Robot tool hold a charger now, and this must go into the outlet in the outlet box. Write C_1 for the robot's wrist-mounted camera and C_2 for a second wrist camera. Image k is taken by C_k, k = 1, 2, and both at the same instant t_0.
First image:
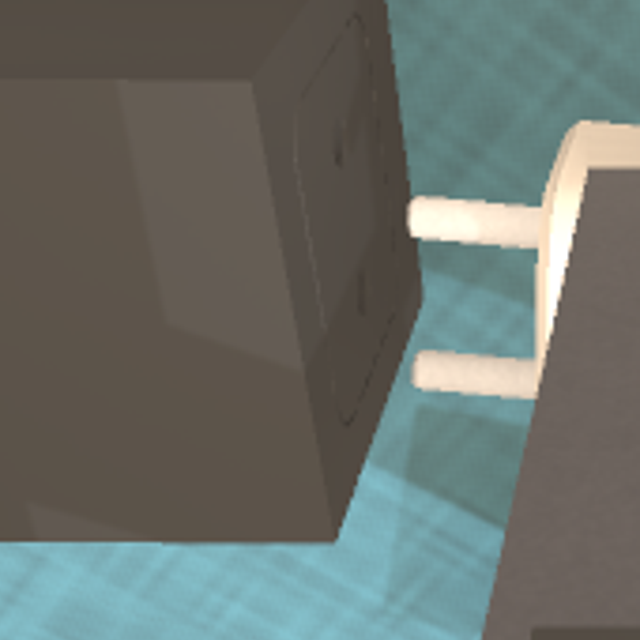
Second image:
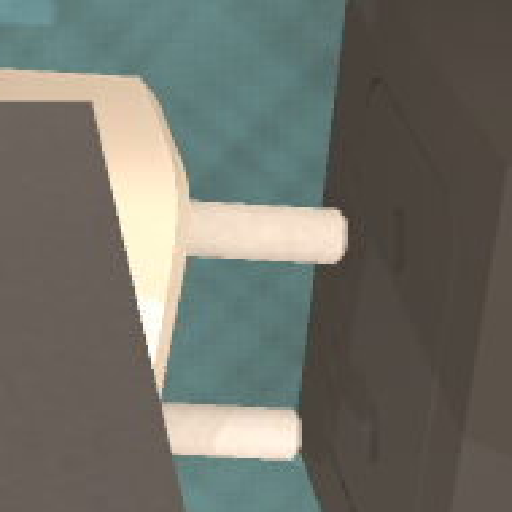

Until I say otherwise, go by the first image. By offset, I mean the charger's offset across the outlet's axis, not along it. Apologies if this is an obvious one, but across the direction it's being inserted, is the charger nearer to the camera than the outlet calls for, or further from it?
nearer
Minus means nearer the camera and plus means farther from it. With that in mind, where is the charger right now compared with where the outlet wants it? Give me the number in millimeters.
-5.0 mm
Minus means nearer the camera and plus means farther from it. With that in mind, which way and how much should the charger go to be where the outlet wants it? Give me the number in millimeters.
+5.0 mm
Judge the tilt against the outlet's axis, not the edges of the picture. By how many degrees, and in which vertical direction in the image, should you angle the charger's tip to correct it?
5° down
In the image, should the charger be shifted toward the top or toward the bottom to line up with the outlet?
Toward the top
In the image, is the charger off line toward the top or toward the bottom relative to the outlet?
Toward the bottom
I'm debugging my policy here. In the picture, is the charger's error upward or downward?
Downward
